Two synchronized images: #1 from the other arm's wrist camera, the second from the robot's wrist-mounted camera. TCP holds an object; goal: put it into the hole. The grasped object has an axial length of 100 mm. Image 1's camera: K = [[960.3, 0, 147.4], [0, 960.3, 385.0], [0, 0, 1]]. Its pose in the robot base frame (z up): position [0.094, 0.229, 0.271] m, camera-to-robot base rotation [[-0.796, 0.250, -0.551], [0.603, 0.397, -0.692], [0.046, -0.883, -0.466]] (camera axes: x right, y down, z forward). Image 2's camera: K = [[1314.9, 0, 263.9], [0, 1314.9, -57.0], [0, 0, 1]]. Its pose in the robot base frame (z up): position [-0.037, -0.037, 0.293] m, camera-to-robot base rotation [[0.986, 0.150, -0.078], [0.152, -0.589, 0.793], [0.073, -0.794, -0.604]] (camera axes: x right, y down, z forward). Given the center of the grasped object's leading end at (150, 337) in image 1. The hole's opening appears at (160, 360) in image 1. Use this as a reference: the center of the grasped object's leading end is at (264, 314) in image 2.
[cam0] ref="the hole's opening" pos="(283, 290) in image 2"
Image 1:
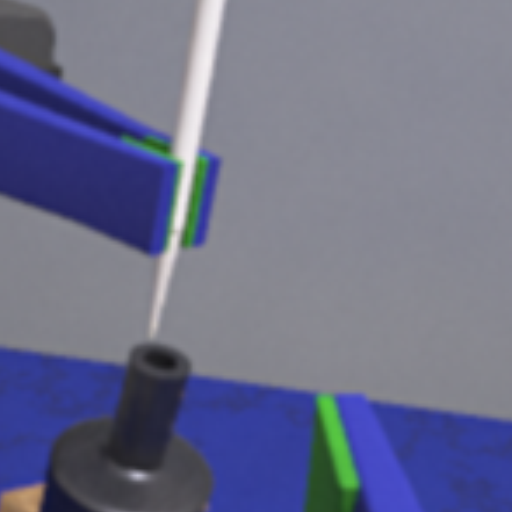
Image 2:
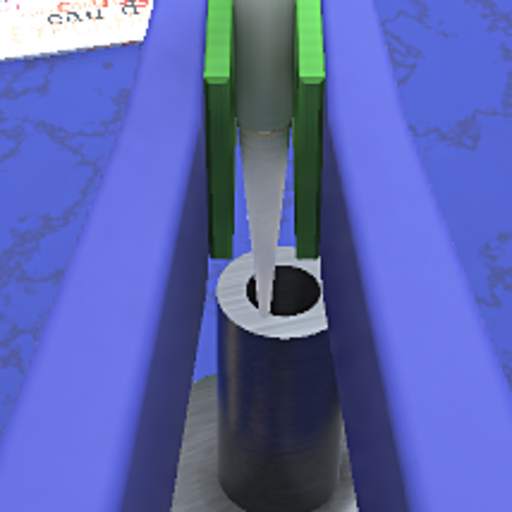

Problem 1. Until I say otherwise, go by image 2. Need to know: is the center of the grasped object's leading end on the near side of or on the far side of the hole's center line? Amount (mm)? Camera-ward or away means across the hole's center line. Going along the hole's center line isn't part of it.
6.7 mm to the near side

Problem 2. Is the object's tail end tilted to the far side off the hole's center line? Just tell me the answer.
no

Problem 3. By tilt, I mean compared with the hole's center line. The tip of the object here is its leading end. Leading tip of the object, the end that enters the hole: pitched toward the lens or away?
Away

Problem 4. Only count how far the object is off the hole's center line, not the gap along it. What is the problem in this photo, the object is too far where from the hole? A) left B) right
A

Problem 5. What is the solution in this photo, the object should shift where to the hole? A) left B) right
B
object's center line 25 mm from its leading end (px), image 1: (167, 244)
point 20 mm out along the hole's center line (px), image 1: (179, 289)
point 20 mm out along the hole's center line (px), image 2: (287, 152)
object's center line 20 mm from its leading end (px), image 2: (264, 183)
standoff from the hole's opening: 2.3 mm
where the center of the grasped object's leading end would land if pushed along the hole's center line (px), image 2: (264, 329)
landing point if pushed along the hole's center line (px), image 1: (148, 345)
